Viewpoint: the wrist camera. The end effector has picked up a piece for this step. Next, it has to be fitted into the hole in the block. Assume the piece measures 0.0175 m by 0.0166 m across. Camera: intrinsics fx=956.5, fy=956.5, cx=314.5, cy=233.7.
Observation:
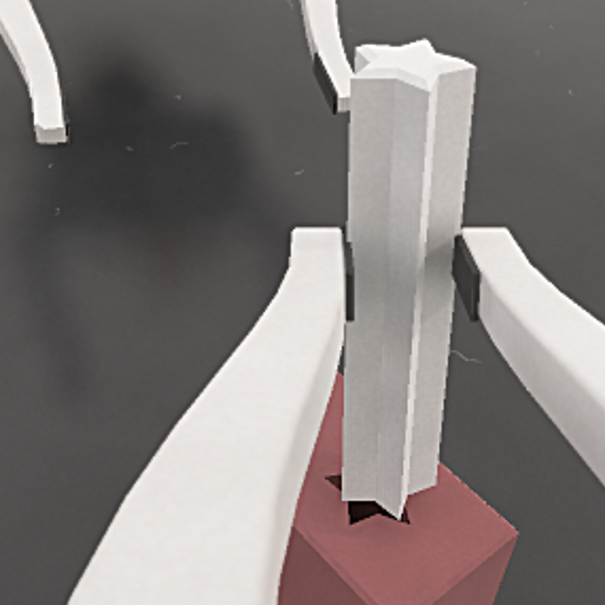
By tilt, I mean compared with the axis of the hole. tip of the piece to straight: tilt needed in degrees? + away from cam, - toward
+4°
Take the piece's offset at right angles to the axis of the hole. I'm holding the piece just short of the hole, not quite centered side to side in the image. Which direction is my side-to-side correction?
Leftward.
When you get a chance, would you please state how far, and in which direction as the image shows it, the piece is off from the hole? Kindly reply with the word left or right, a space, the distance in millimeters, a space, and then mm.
right 1.7 mm
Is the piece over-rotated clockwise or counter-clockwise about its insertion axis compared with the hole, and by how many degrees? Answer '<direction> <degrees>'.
clockwise 28
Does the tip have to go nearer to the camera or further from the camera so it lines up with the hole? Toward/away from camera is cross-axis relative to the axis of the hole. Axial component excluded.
further
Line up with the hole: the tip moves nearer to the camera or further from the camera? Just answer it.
further
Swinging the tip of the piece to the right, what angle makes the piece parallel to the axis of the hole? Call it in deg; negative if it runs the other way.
-6
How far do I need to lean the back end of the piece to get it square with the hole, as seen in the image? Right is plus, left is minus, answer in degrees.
6°
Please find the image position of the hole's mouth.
[374, 489]
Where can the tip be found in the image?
[384, 485]
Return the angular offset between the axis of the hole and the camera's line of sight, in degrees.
39
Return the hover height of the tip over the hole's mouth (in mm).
3.8
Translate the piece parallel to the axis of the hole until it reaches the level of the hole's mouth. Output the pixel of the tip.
[381, 497]
